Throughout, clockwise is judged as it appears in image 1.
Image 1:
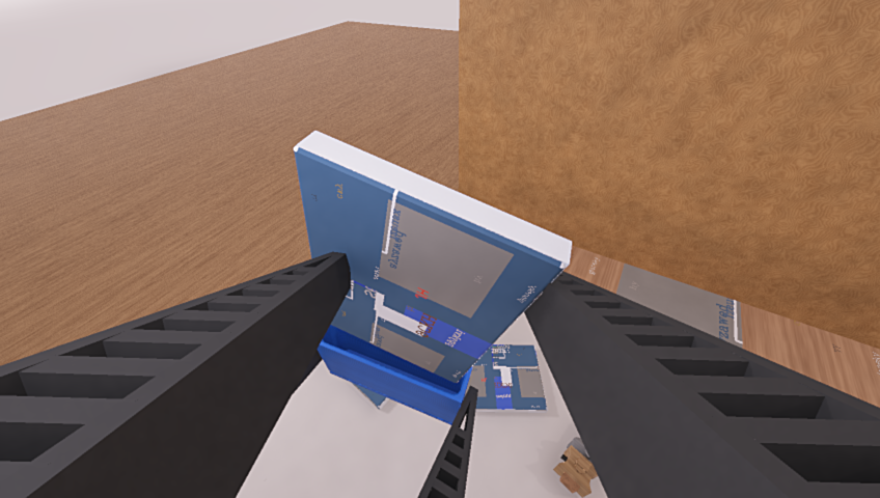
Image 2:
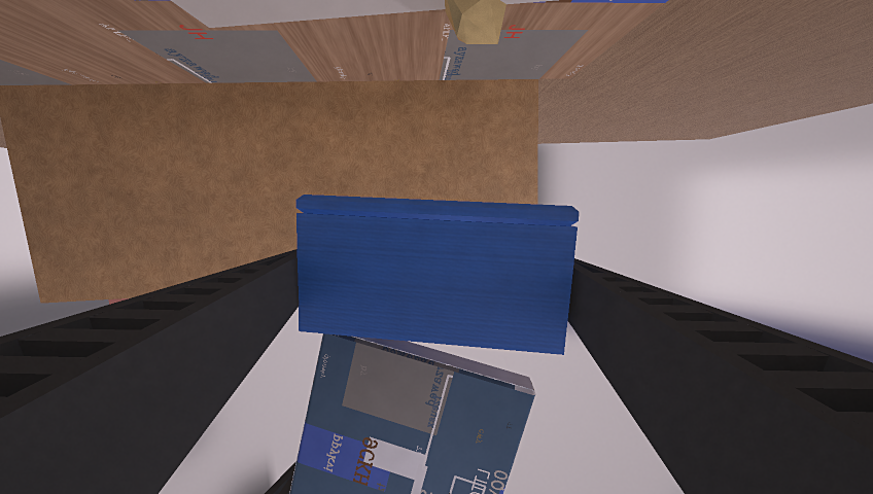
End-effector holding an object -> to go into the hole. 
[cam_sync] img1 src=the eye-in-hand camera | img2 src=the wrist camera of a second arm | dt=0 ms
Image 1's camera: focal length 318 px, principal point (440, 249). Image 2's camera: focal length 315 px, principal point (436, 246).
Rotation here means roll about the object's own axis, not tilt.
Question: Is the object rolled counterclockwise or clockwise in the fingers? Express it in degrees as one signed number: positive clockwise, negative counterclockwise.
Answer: +20
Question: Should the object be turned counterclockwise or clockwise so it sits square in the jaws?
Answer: Counterclockwise
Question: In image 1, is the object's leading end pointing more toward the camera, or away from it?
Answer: Away
